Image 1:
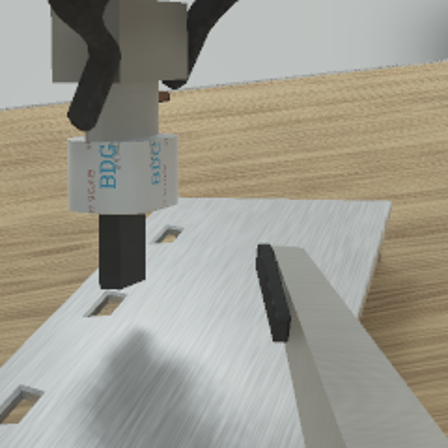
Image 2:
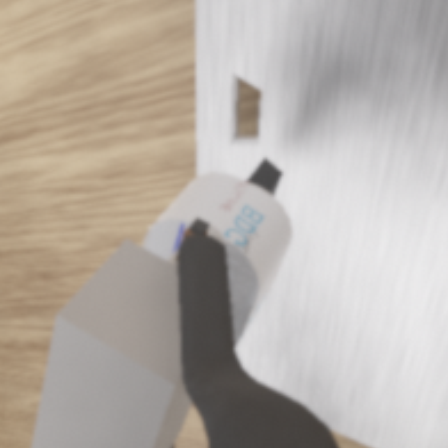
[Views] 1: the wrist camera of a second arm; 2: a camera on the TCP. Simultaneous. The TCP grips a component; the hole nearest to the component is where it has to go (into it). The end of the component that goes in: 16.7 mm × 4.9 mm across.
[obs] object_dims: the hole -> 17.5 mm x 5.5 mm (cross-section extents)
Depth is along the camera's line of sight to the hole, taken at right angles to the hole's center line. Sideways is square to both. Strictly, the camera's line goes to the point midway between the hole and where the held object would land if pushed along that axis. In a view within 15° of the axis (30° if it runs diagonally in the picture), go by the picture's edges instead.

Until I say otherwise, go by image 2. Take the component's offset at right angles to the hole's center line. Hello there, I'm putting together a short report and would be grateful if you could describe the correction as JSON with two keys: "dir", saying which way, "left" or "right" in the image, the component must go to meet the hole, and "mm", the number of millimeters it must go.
{"dir": "left", "mm": 13}
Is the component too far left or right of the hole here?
right
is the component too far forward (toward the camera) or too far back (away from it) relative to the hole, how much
too far back, 6 mm
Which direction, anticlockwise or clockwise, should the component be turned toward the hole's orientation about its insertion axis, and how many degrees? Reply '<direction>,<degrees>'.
anticlockwise,11
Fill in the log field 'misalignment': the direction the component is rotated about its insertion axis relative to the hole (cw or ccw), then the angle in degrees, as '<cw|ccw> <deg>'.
cw 11
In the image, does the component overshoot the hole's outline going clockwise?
Yes.
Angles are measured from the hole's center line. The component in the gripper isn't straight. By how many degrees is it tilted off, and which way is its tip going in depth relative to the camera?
8°, tip away from the camera
